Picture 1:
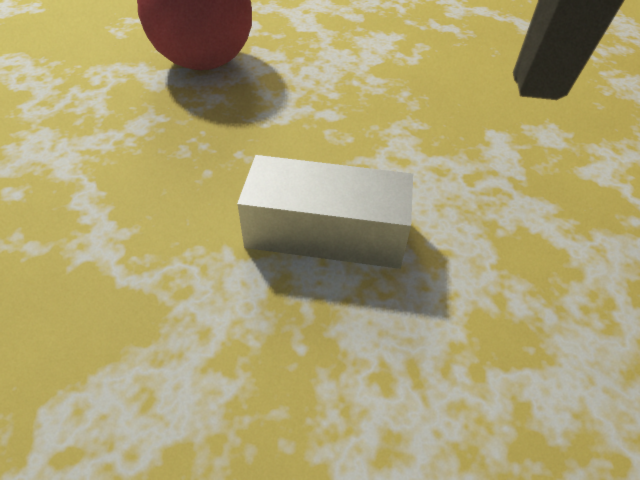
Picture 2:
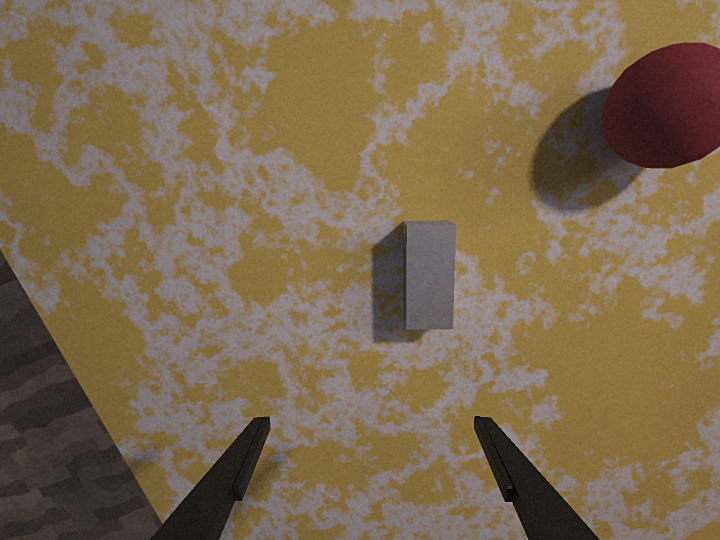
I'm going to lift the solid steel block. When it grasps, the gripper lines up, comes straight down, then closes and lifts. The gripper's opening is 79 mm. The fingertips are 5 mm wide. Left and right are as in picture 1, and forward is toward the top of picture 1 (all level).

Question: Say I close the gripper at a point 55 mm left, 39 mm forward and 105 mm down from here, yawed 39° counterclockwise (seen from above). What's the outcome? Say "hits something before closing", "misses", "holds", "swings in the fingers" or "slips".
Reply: slips
